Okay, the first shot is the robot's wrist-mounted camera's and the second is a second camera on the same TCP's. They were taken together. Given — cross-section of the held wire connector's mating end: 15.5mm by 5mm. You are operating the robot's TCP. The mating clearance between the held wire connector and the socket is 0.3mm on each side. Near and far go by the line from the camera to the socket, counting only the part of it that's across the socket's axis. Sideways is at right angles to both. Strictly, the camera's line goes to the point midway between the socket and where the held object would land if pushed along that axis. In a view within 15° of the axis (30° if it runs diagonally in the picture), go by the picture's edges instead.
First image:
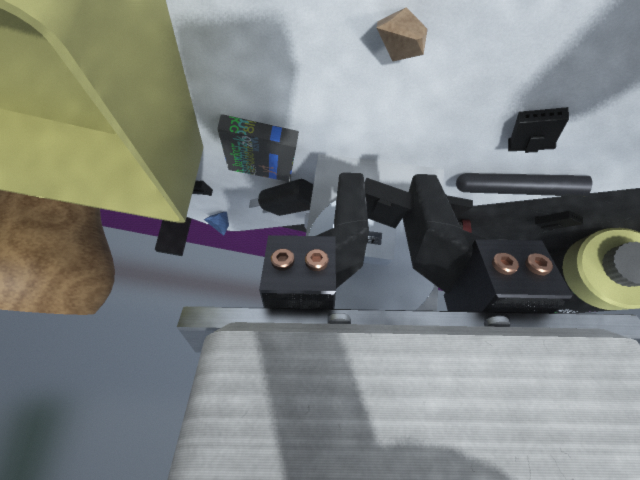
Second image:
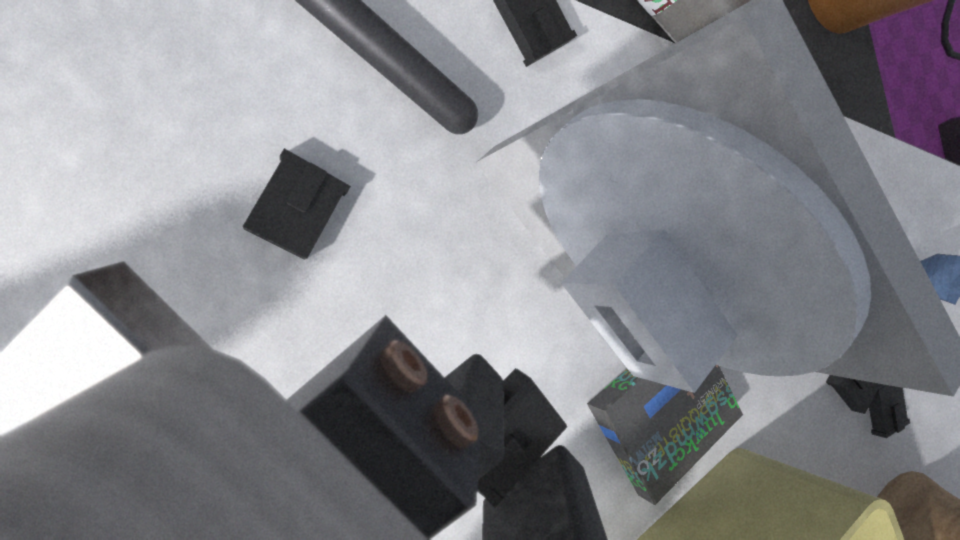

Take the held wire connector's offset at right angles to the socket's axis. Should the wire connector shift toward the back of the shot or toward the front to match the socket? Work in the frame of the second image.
Toward the front
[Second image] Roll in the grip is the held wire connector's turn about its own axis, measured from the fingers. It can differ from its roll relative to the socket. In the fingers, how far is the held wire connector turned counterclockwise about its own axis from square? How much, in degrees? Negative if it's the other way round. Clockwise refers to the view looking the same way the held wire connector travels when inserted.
-20
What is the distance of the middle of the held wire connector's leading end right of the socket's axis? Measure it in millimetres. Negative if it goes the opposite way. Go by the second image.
-4.2
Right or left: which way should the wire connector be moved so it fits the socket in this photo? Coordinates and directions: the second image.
right
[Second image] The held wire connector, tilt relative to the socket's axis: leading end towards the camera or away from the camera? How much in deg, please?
Towards, 3°
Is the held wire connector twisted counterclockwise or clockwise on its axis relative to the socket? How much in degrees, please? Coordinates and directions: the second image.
Clockwise, 14°
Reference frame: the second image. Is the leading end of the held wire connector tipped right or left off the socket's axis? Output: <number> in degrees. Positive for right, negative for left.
+2
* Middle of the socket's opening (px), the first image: (363, 236)
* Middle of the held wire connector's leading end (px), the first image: (377, 216)
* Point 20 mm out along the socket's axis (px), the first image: (369, 223)
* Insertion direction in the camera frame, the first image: [0.00, 0.24, 0.97]
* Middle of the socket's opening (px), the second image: (624, 335)
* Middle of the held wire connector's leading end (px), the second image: (542, 396)
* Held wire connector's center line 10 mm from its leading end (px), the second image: (506, 435)
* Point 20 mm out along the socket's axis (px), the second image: (560, 410)
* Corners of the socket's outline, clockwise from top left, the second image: (593, 305), (611, 306), (656, 366), (636, 361)
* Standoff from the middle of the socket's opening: 20.1 mm
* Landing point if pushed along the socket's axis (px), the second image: (606, 323)
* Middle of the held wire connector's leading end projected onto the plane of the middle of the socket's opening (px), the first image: (370, 230)
